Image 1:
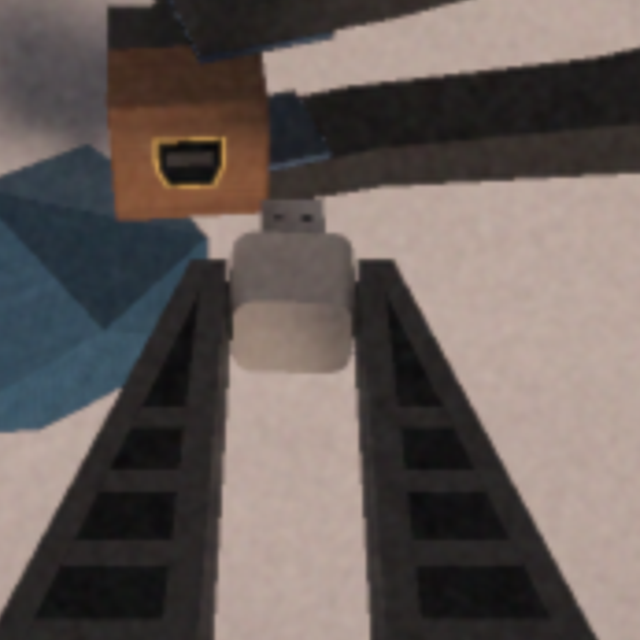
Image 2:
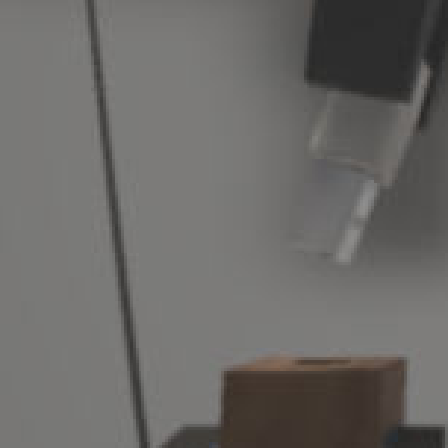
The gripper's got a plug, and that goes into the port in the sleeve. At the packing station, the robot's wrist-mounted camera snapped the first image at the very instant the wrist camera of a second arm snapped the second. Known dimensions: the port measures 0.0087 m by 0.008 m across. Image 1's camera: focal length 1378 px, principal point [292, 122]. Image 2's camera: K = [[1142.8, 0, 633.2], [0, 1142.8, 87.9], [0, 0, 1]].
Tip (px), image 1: [292, 225]
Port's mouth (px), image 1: [190, 163]
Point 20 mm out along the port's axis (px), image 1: [195, 265]
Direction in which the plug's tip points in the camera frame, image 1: [0.00, -0.35, 0.94]
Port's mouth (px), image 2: [321, 362]
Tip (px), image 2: [316, 253]
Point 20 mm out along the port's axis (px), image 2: [328, 220]
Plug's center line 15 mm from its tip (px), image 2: [358, 149]
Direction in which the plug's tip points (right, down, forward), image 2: [-0.31, 0.92, -0.25]
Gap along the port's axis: 15.1 mm
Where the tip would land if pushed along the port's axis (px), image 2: [310, 370]
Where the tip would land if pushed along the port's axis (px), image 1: [281, 150]

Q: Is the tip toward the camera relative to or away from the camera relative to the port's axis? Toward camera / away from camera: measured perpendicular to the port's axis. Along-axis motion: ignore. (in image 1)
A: Toward

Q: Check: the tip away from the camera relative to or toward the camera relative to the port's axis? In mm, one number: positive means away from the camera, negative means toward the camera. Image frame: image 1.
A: -0.7

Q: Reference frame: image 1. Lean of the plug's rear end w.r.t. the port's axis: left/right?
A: Left

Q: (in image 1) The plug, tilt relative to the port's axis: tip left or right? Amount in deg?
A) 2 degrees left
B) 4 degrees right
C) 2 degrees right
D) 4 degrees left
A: B

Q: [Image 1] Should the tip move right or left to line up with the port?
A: Left

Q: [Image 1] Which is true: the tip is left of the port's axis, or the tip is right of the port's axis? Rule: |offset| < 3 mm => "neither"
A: Right

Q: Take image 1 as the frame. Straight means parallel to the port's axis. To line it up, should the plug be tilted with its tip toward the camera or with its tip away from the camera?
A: Tilt it 19° with its tip toward the camera.
